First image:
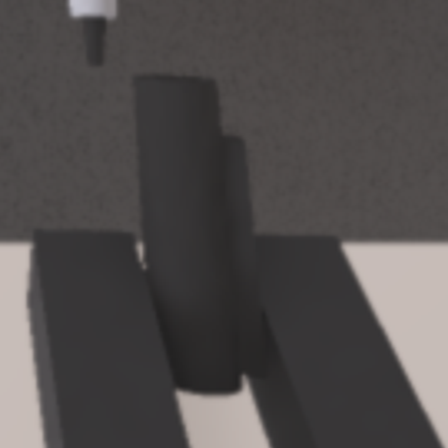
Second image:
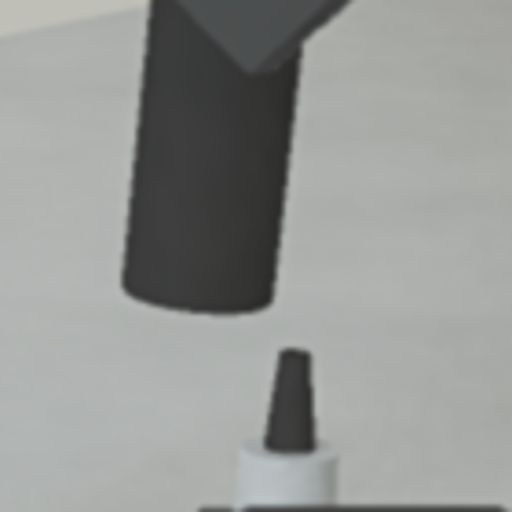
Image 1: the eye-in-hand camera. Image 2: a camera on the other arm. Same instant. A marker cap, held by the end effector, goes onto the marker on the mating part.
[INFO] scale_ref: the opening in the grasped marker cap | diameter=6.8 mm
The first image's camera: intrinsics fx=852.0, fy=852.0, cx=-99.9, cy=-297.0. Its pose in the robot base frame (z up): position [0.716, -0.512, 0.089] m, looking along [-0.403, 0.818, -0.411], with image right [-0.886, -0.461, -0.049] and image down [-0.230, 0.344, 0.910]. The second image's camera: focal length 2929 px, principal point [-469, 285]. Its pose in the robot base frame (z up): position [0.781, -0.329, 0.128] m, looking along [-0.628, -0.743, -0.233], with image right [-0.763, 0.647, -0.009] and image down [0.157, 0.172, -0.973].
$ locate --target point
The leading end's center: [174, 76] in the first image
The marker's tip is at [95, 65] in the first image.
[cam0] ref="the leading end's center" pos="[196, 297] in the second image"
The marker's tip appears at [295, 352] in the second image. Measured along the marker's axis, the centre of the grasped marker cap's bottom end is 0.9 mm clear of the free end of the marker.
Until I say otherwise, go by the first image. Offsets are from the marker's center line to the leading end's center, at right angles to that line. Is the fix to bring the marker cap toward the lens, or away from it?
Away from the lens, 4.9 mm.
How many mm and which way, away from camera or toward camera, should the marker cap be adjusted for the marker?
4.9 mm away from the camera.
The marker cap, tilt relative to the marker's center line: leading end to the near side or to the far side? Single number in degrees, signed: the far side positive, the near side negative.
-3
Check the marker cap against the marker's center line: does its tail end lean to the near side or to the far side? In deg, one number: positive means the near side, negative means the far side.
-3
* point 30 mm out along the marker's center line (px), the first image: [108, 371]
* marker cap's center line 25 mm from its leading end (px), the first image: [193, 342]
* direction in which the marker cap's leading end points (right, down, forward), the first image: [0.04, -0.93, 0.36]
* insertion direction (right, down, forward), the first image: [0.05, -0.91, 0.41]
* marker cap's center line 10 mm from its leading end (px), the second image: [214, 134]
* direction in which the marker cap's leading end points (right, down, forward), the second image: [-0.05, 0.97, 0.24]
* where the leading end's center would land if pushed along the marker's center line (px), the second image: [195, 312]
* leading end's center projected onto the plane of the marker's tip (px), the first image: [173, 68]
